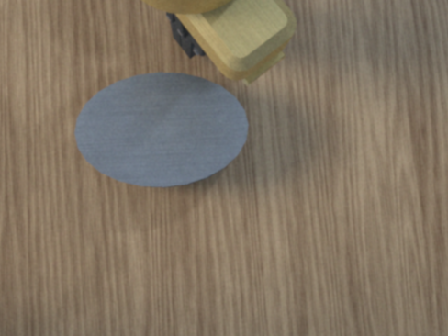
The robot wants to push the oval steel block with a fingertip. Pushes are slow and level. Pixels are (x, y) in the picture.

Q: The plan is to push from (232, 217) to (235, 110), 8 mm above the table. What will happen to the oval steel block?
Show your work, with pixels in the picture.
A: In the picture, it goes mostly up.
The center of mass is at (163, 132).
The push's line passes right of the center of mass.
Pushing up, right of the center of mass, turns it counterclockwise.
Answer: It slides, and turns counterclockwise by about 35° (seen from above).
